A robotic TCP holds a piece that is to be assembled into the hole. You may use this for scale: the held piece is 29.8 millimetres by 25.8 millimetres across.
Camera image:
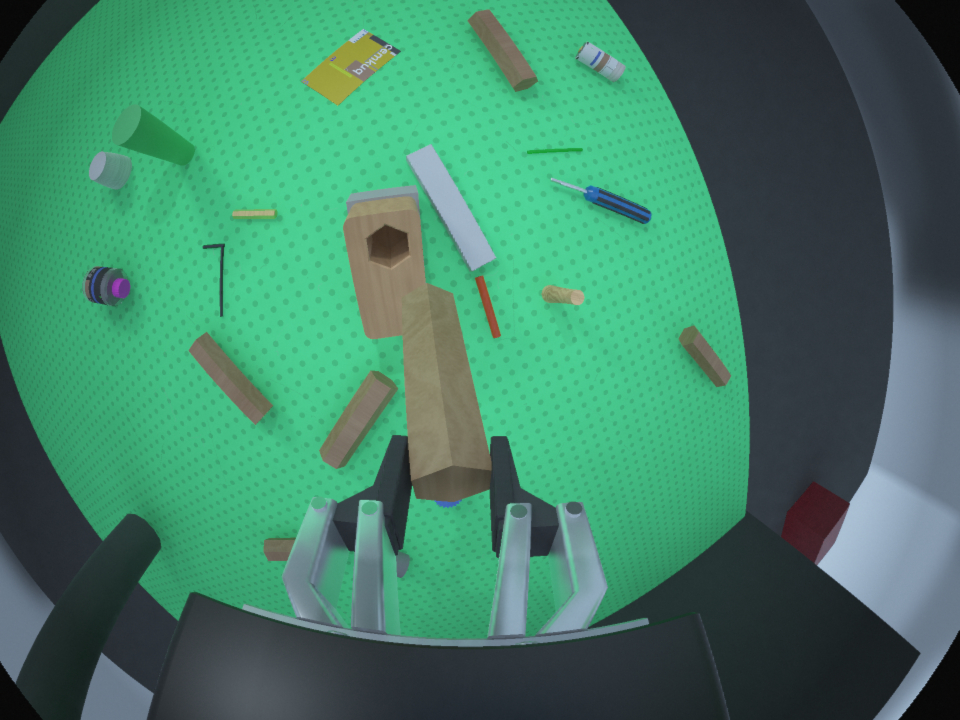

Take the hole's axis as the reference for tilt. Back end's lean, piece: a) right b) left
b

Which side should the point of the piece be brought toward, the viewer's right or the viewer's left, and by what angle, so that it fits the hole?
The viewer's left, 2°
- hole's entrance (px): [388, 247]

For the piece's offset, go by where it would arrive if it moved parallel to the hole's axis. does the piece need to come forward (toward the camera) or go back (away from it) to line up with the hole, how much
forward, 12 mm
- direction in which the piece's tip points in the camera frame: [-0.17, -0.71, 0.69]
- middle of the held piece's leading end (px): [428, 307]
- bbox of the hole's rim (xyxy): [366, 226, 409, 267]
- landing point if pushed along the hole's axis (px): [419, 261]
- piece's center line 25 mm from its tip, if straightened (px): [433, 334]

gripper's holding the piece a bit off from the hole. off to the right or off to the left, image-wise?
to the right
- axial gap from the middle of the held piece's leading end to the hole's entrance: 61 mm

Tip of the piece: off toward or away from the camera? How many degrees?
Toward, 6°

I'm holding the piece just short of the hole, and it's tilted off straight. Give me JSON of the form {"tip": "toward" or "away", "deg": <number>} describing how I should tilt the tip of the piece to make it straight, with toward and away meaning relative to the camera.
{"tip": "away", "deg": 6}
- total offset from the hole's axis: 23 mm
